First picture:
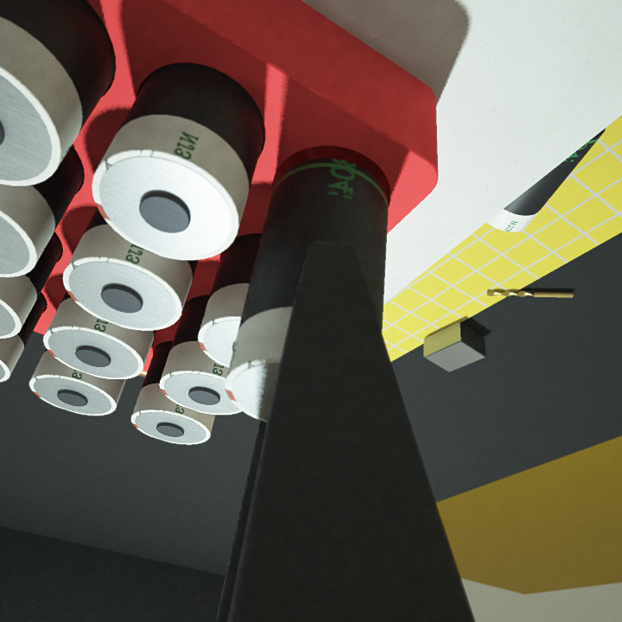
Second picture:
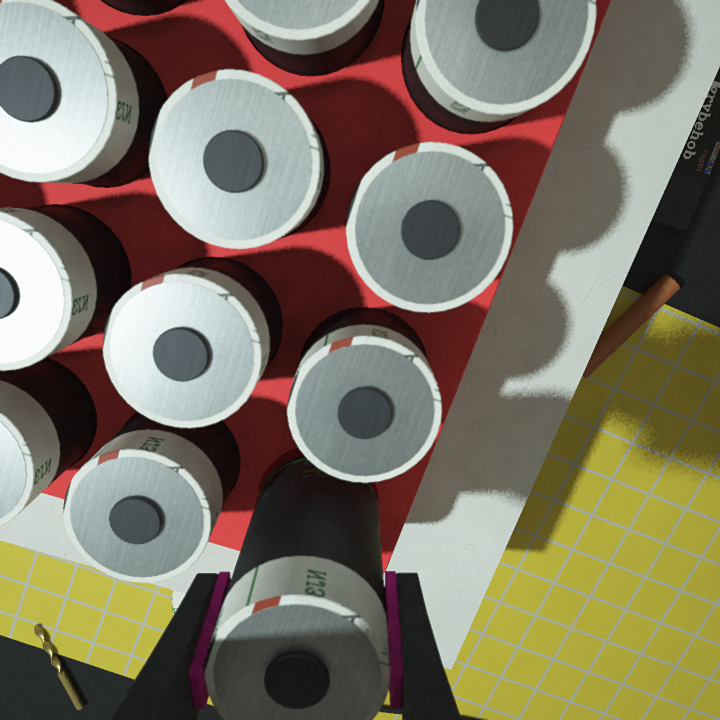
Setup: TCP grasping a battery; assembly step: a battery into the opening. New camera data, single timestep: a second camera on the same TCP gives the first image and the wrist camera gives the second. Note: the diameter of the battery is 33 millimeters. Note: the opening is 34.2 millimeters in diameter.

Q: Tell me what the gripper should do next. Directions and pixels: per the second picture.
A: It's lined up and straight, so slide it straight in.
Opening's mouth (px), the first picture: [330, 195]
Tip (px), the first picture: [329, 205]
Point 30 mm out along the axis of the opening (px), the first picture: [319, 275]
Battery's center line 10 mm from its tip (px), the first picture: [325, 230]
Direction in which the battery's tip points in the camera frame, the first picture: [0.12, -0.79, 0.59]
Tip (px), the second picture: [317, 509]
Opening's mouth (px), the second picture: [317, 501]
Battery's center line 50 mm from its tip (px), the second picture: [302, 635]
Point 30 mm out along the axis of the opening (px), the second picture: [309, 563]
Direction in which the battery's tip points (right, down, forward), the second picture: [-0.01, -0.25, 0.97]
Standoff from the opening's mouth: 0.45 cm
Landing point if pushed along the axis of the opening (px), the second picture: [318, 501]
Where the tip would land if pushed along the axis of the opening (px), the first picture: [331, 195]
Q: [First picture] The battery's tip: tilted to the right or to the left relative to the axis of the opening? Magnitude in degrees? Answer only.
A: 0°
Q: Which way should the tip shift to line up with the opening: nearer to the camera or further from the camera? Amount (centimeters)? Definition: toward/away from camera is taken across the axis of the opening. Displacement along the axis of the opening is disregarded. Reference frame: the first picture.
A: Further, 0.03 cm
